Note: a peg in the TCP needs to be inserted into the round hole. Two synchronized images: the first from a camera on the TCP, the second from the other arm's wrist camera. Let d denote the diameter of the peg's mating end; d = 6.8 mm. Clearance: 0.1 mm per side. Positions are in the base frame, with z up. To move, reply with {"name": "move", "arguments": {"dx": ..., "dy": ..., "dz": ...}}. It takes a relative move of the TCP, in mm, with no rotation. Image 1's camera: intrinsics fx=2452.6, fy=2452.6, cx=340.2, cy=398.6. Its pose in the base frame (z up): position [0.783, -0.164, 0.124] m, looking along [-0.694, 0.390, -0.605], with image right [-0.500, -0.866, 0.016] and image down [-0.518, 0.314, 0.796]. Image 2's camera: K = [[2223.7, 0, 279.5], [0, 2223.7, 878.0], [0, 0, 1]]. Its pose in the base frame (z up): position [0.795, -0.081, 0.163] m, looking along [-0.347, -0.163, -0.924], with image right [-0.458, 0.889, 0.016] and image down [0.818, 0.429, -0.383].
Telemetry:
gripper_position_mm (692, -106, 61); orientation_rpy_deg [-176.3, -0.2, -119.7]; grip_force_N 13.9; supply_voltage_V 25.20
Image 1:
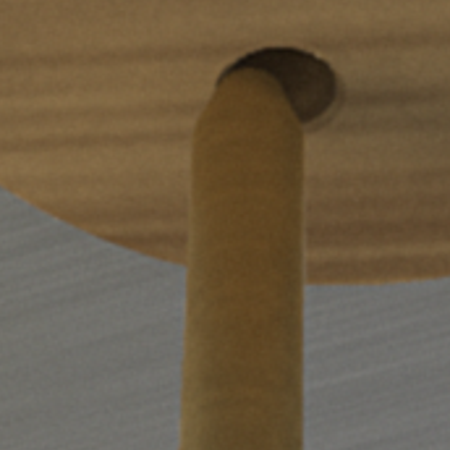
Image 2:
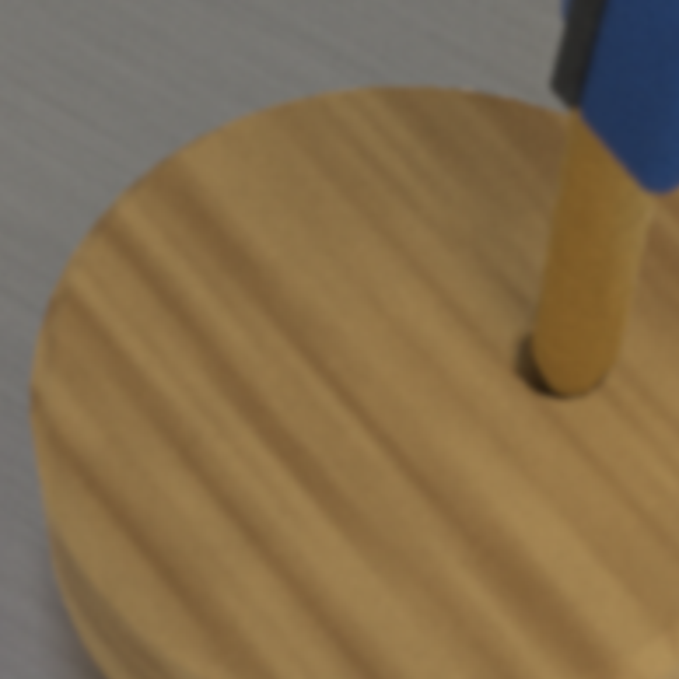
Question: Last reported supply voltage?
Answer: 25.20 V
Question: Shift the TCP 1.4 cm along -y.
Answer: {"name": "move", "arguments": {"dx": 0, "dy": -14, "dz": 0}}
